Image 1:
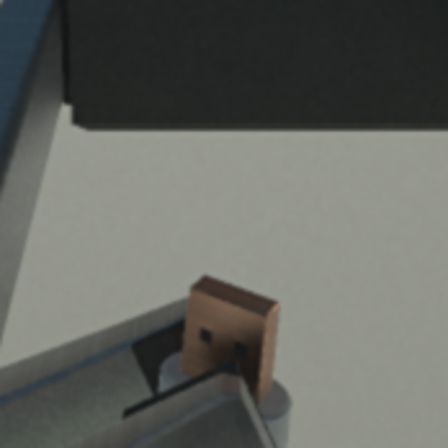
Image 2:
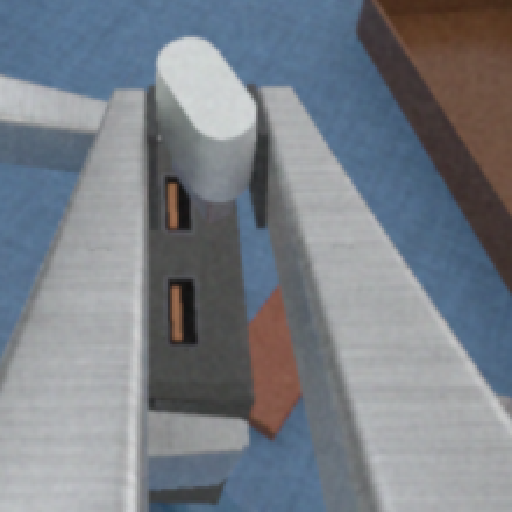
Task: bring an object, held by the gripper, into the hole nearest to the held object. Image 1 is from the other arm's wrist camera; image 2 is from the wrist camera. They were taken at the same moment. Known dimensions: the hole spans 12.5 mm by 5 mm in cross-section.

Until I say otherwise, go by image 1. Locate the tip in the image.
[235, 293]

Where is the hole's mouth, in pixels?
[187, 105]

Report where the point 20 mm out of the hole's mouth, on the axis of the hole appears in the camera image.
[188, 245]

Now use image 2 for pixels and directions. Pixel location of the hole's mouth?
[181, 311]

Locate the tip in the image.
[201, 189]

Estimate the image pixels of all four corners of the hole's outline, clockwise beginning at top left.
[166, 277], [194, 278], [197, 346], [168, 345]

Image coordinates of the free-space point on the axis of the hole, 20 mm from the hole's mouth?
[195, 248]

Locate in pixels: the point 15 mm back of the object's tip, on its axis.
[203, 140]

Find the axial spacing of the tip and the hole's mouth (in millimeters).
27.2 mm

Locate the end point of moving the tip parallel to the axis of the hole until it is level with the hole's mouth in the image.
[182, 277]

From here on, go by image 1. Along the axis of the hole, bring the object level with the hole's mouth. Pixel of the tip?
[235, 104]

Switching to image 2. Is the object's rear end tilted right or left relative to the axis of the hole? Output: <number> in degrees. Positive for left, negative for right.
+5

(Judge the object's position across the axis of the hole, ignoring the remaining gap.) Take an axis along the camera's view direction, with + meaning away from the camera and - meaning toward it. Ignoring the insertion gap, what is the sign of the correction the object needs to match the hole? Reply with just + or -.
-

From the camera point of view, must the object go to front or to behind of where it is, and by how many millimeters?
To front, 6.2 mm

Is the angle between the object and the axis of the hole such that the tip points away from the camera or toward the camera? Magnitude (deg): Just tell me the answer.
away, 7 degrees

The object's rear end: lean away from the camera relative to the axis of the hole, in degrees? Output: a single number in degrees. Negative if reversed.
-7

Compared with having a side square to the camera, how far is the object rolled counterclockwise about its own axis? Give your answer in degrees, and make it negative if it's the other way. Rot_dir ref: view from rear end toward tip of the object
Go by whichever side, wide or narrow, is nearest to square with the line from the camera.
+32

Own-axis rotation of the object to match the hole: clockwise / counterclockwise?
clockwise

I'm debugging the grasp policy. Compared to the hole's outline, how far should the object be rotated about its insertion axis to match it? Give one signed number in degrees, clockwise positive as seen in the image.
28°

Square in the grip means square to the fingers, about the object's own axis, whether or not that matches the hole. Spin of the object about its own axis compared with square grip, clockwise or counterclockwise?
counterclockwise
